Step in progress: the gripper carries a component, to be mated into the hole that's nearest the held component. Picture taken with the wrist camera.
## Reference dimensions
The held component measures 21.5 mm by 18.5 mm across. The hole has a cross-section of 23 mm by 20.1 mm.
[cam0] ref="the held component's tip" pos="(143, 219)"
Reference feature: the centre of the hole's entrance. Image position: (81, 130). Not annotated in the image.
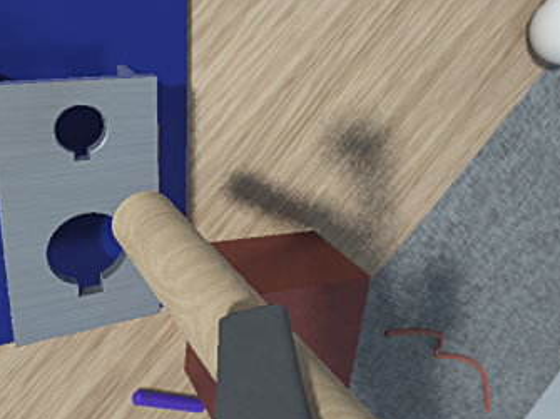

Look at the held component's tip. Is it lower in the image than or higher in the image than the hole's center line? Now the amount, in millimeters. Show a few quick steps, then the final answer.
Tip at (143, 219), hole at (81, 130)
Gap along the axis ≈ 74.8 mm
Pushed straight in, it lands at (90, 143)
Its miss has a component of 14.5 px toward the bottom of the picture
Scale that way ≈ 2.41 px/mm
Offset = 14.5 / 2.41 = 6.0 mm
=> 6.0 mm lower
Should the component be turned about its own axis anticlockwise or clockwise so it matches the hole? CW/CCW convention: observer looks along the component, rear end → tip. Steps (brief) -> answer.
Across its tip, its midline runs from (114, 235) to (170, 204)
Matched to the hole, that would run from (112, 226) to (172, 213)
So it's rolled about 20° anticlockwise
=> clockwise
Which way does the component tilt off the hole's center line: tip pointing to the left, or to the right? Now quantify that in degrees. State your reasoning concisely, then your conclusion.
Tip at (143, 219)
30 mm back along its center line: (186, 273)
If it were straight, that would be at (177, 268)
The difference has a component of 9.8 px to the right
At about 3.92 px/mm, that's 9.8 / 3.92 = 2.5 mm
Its rear end leans asin(2.5 / 30) = 5° that way, so its tip points to the left
=> 5 degrees left
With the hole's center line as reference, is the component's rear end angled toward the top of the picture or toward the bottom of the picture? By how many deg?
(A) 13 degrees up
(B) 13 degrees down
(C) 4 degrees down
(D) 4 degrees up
C
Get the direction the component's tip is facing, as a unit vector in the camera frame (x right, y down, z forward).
[-0.53, -0.37, 0.77]
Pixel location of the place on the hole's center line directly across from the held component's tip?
(131, 203)
